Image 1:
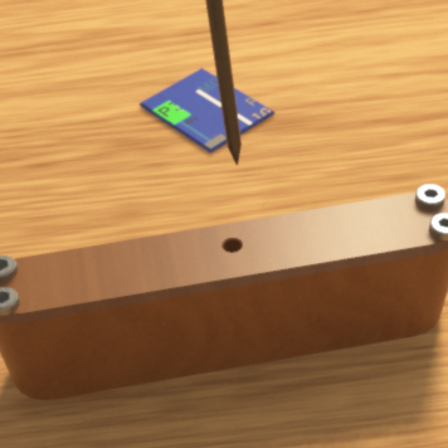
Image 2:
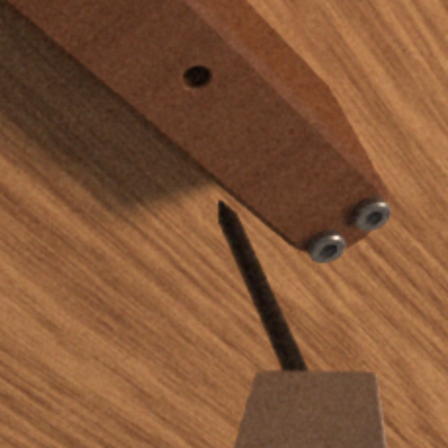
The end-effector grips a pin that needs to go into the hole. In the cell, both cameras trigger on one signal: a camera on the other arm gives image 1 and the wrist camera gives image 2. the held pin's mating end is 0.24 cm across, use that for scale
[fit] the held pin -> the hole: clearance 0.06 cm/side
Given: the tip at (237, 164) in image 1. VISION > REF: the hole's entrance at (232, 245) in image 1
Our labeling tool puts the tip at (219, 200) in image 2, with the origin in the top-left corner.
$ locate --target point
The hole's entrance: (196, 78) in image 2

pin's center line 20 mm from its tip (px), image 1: (219, 39)
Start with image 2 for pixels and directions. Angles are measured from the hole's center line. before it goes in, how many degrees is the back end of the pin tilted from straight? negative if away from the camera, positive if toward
+6°
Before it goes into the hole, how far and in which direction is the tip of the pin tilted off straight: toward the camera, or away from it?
6° away from the camera
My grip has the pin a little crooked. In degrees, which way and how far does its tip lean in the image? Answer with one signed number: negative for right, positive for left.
2°
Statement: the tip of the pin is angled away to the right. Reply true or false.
false
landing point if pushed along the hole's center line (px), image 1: (240, 256)
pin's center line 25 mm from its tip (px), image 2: (286, 349)
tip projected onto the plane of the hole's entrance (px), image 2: (180, 98)
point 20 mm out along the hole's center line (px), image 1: (227, 151)
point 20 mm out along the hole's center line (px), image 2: (239, 180)
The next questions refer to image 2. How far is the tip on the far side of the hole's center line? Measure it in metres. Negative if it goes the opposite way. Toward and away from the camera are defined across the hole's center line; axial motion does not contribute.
0.002
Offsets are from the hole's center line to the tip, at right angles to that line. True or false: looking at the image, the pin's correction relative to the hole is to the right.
True
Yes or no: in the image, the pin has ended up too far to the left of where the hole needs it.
Yes
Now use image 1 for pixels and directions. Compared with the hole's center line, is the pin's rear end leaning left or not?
yes
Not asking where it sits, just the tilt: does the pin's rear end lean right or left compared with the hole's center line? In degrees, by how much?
left, 5°
